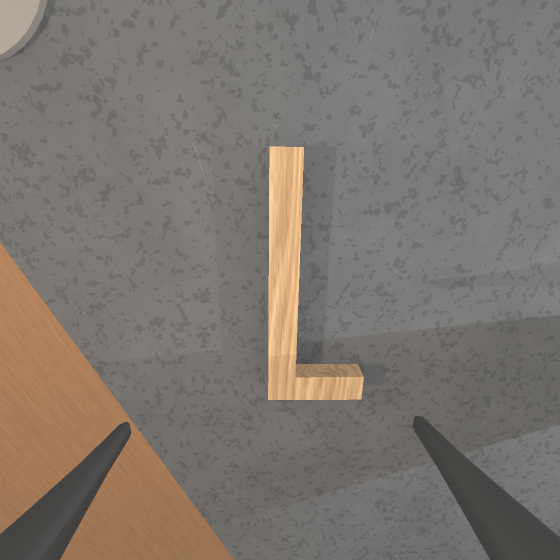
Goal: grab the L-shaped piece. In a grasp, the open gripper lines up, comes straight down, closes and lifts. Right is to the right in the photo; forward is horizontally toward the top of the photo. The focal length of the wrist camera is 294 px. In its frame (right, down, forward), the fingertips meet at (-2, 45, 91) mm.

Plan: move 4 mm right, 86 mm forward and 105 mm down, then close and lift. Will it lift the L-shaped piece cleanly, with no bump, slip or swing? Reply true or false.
true
